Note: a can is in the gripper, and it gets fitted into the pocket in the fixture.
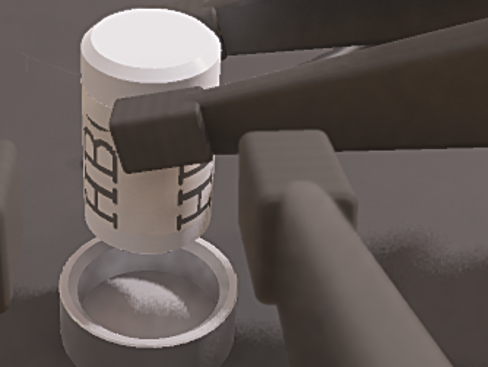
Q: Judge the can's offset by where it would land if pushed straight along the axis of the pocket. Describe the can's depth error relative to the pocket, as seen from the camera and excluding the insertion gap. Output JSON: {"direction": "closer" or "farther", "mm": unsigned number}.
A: {"direction": "farther", "mm": 8.8}
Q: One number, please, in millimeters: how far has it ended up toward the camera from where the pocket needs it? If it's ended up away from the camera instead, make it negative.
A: -8.8 mm
